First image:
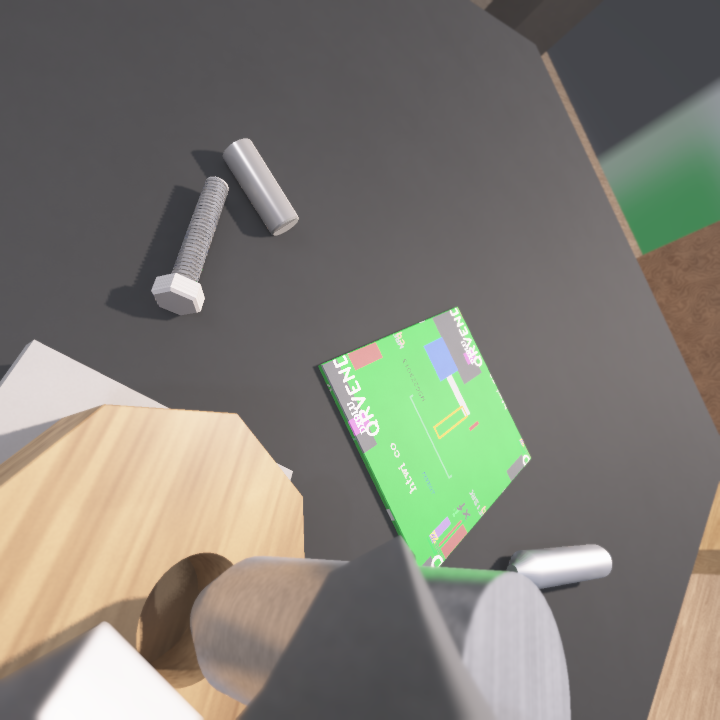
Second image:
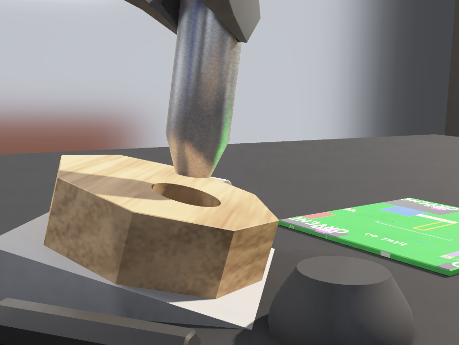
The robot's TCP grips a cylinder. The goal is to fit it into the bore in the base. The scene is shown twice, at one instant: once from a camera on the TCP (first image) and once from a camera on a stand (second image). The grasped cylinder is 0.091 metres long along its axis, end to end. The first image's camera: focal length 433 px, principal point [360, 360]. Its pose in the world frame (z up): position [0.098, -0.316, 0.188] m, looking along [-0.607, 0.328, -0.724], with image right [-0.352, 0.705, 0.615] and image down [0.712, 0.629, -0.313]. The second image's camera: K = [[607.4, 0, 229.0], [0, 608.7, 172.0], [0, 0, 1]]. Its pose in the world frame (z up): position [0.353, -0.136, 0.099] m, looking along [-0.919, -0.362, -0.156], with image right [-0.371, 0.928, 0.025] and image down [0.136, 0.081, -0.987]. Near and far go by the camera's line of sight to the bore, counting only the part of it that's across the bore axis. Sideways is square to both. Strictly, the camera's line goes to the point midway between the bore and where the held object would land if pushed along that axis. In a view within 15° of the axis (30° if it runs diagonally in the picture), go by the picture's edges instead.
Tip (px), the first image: [219, 612]
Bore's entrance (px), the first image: [196, 616]
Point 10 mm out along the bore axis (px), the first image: [216, 622]
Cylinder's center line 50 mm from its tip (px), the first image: [335, 642]
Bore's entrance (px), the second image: [186, 194]
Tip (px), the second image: [192, 174]
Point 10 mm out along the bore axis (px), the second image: [191, 174]
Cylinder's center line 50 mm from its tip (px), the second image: [205, 70]
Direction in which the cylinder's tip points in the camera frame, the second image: [-0.13, 0.98, 0.17]
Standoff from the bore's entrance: 10.0 mm
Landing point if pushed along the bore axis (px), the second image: [187, 193]
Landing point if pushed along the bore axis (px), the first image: [200, 607]
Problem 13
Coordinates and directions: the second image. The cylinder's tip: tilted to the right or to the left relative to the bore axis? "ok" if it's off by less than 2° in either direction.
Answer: Right
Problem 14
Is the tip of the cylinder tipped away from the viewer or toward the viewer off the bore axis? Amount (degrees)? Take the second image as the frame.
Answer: Toward, 1°
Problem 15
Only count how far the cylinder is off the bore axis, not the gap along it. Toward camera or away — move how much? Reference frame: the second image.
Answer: 2.3 mm toward the camera.
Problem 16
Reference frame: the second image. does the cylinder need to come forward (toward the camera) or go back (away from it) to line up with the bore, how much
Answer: forward, 2.3 mm
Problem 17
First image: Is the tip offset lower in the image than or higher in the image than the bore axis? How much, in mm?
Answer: Higher, 2.3 mm
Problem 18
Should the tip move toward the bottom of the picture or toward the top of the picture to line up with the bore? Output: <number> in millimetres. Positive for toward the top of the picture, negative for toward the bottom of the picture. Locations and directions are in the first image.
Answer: -2.3
